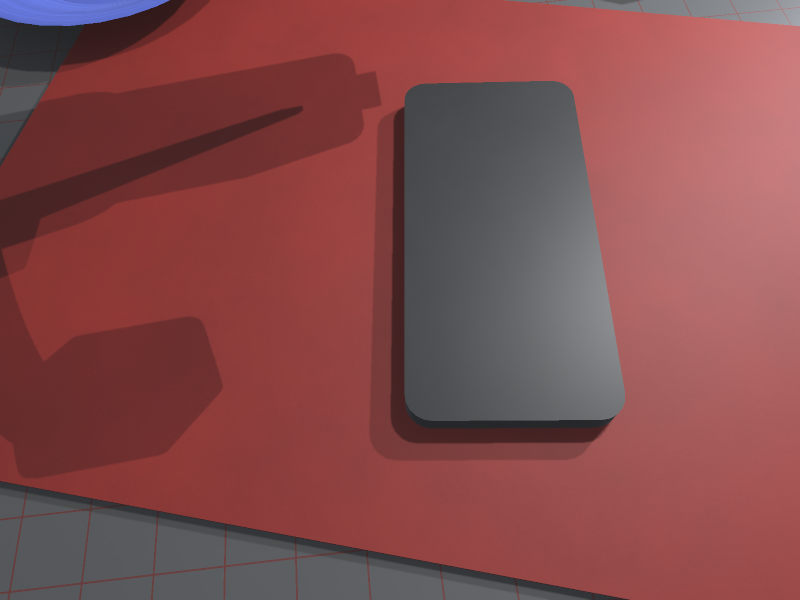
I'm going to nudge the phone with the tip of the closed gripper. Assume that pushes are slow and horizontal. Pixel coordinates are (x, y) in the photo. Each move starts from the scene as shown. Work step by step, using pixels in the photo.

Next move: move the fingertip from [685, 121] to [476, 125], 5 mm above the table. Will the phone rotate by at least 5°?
Center of mass: [498, 232]
Looking along the push, its line passes 57 mm right of the center of mass.
Pushing on the right turns it counterclockwise.
Answer: Yes

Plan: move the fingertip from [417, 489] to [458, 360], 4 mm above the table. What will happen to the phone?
Center of mass: [498, 232]
The line of the push goes through the center of mass.
That leaves almost no lever to turn it.
Answer: It slides along with almost no turn.

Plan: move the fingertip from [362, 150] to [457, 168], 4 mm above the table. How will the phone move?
Center of mass: [498, 232]
Looking along the push, its line passes 29 mm left of the center of mass.
Pushing on the left turns it clockwise.
Answer: It slides, and turns clockwise by about 15° (seen from above).

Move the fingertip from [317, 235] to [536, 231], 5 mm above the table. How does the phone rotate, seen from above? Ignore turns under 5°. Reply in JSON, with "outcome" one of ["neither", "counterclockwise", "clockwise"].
Center of mass: [498, 232]
The line of the push goes through the center of mass.
That leaves almost no lever to turn it.
Answer: {"outcome": "neither"}

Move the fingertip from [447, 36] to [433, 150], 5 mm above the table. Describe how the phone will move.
Center of mass: [498, 232]
Looking along the push, its line passes 30 mm right of the center of mass.
Pushing on the right turns it counterclockwise.
Answer: It slides, and turns counterclockwise by about 10° (seen from above).

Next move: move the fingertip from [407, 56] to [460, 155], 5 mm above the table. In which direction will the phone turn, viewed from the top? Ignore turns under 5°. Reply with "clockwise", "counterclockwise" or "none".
Center of mass: [498, 232]
Looking along the push, its line passes 1 mm left of the center of mass.
That leaves almost no lever to turn it.
Answer: none

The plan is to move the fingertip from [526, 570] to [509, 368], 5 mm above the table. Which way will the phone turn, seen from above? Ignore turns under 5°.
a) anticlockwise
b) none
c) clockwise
Center of mass: [498, 232]
The line of the push goes through the center of mass.
That leaves almost no lever to turn it.
Answer: b

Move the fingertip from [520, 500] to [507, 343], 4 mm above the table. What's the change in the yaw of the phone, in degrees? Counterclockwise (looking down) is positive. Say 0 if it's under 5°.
Center of mass: [498, 232]
The line of the push goes through the center of mass.
That leaves almost no lever to turn it.
Answer: 0
